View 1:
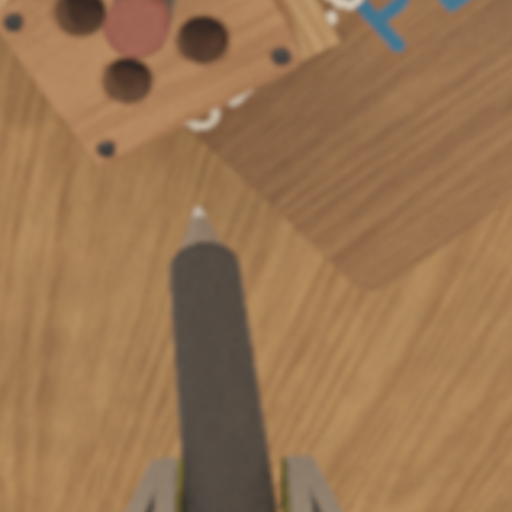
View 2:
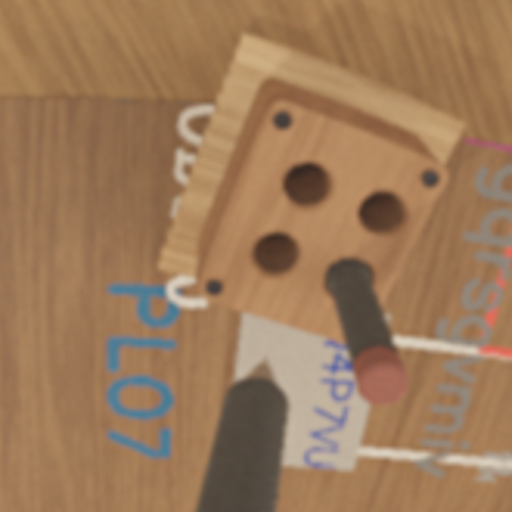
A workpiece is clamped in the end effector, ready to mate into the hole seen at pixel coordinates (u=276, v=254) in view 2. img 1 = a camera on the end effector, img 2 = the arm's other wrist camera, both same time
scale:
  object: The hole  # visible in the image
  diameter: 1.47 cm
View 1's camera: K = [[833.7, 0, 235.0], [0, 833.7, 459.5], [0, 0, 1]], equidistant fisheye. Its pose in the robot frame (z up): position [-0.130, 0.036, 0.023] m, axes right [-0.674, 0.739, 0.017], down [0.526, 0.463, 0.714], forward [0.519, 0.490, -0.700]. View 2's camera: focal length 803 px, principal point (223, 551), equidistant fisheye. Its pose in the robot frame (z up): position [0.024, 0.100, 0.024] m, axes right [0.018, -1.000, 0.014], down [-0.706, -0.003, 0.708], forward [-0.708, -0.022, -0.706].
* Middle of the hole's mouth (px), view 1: (202, 41)
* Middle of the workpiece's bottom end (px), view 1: (198, 209)
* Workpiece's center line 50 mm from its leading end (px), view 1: (218, 394)
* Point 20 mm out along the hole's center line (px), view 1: (201, 63)
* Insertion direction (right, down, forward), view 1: [-0.02, -0.71, 0.70]
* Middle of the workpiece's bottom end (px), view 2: (264, 360)
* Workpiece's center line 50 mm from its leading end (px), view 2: (237, 502)
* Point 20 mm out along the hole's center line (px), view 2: (281, 283)
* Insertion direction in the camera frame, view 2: [-0.01, -0.71, 0.71]
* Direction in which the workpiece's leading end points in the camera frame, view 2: [0.13, -0.67, 0.73]
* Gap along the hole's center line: 78 mm
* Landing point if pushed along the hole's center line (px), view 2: (250, 227)
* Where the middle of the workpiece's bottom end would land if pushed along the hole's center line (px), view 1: (203, 81)
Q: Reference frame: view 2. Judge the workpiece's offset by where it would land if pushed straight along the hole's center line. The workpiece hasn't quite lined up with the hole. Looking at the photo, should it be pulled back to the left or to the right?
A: It should be pulled back to the right.
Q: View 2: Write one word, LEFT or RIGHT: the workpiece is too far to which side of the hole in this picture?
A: LEFT
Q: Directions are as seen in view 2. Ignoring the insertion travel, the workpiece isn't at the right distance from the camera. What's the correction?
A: Move it farther from the camera.
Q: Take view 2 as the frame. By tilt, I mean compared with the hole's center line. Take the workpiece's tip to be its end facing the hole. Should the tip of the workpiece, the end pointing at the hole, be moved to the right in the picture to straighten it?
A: No
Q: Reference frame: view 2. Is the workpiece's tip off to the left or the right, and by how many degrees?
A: The right, 8°
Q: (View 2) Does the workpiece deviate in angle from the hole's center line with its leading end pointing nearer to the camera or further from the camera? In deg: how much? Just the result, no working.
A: Further, 4 degrees
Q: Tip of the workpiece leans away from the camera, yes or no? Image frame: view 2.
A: Yes
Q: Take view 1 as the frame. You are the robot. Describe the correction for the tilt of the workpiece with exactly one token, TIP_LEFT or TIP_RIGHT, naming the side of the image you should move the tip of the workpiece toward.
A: TIP_RIGHT
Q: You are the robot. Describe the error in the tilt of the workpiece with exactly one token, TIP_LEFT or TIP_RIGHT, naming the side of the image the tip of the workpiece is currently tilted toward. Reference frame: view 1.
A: TIP_LEFT
